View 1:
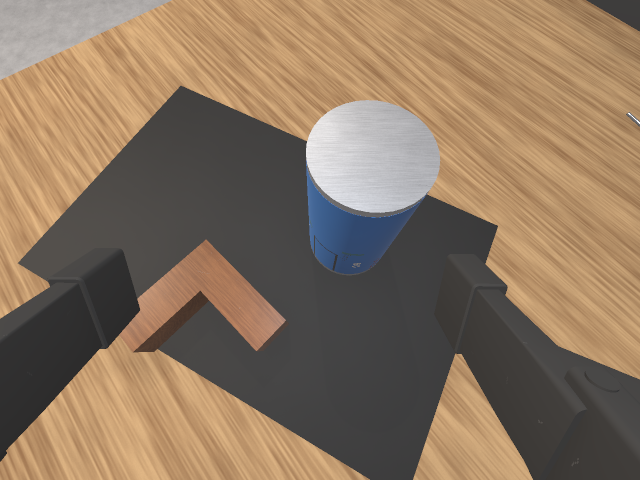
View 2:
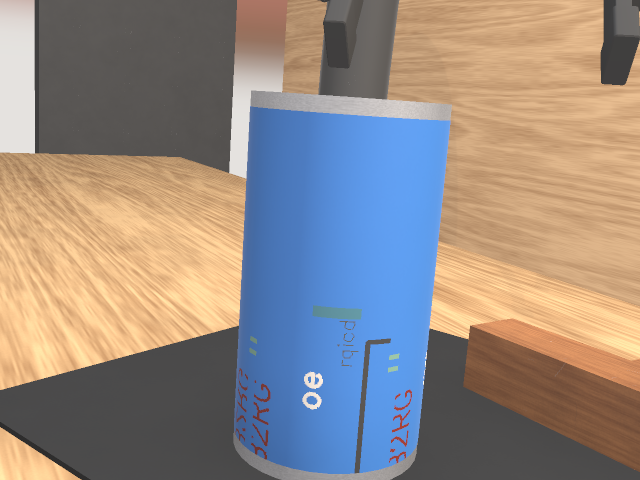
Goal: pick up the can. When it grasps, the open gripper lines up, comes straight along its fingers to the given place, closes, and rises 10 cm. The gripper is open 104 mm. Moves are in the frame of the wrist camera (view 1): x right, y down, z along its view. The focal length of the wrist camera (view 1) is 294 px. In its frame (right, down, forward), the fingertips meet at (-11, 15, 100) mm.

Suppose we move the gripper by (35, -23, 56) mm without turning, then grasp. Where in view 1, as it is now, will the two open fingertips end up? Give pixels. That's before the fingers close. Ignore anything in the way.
(267, 222) and (463, 225)

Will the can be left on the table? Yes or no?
Yes

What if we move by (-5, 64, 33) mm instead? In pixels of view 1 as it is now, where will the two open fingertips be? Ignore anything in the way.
(169, 412) and (398, 415)

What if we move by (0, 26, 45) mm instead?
(191, 321) and (402, 324)
